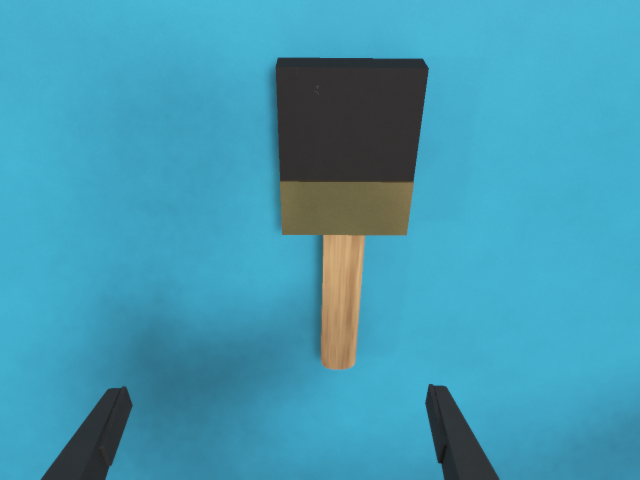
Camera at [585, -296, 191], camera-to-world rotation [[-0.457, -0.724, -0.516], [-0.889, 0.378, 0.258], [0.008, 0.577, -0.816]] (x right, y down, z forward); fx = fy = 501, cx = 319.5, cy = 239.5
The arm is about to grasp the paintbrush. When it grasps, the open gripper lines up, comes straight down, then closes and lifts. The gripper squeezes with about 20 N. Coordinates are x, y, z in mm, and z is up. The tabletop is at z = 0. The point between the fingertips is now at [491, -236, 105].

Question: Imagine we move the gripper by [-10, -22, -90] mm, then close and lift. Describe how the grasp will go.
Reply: The fingers miss it, and close on air.
